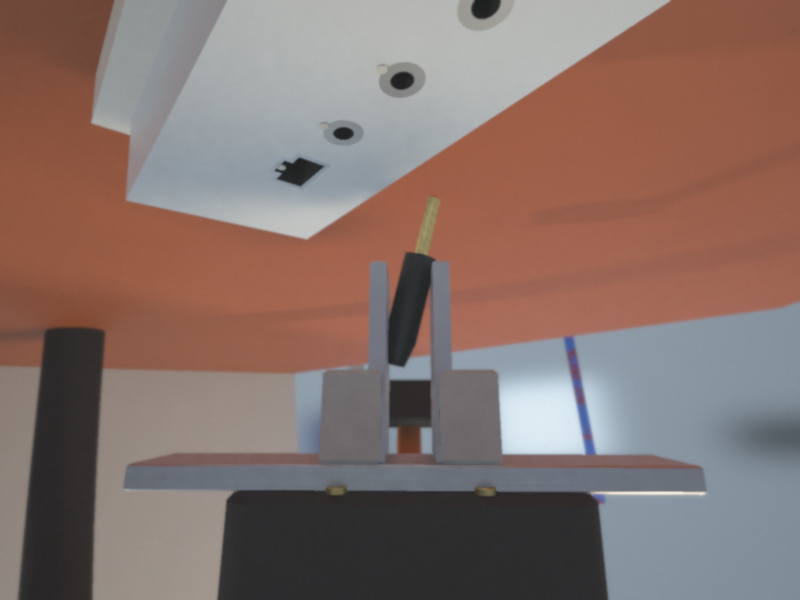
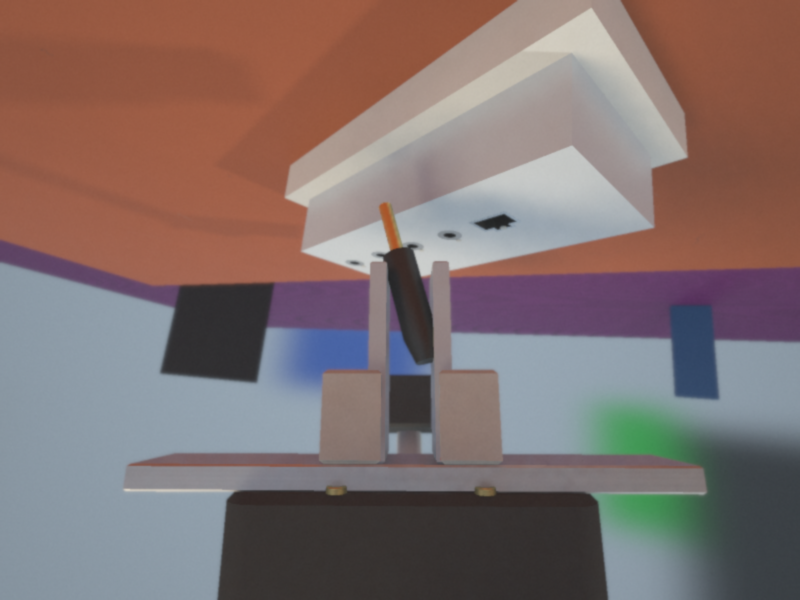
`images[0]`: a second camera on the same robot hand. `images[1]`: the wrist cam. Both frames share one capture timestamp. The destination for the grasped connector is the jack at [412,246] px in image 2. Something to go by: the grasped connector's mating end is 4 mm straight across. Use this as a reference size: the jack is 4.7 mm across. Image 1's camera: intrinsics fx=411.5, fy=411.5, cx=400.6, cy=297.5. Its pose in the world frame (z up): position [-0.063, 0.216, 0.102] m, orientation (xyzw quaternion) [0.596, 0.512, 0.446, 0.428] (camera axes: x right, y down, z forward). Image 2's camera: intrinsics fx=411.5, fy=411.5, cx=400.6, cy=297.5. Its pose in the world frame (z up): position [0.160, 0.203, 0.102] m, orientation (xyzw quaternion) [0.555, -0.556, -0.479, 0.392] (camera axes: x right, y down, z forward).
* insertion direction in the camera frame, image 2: [0.09, -0.97, 0.23]
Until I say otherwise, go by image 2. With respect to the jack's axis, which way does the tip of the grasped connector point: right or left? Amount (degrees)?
left, 19°
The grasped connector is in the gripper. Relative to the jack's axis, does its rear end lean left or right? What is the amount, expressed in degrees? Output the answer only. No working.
right, 19°
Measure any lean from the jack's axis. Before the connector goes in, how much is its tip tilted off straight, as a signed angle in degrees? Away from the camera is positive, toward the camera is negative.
+10°
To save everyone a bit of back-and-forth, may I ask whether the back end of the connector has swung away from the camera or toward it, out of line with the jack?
Toward
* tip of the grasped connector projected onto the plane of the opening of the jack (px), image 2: x=385, y=193
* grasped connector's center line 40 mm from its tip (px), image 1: x=402, y=331
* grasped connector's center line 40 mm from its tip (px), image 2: x=417, y=326
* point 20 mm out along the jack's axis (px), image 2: x=408, y=294
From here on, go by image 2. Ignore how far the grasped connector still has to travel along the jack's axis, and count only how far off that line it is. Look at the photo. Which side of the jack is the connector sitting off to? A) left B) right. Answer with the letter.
A
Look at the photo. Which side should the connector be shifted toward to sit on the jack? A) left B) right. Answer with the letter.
B
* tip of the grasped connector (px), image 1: x=434, y=197
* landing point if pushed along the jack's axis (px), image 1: x=433, y=186
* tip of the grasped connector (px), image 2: x=384, y=204
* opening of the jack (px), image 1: x=402, y=80
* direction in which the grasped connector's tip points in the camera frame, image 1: [0.24, -0.97, 0.07]
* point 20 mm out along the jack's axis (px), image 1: x=412, y=173
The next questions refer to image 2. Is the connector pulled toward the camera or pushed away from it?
pulled
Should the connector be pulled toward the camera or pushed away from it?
pushed
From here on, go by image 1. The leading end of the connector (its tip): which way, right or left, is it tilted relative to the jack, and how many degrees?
Right, 20°
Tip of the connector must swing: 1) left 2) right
1
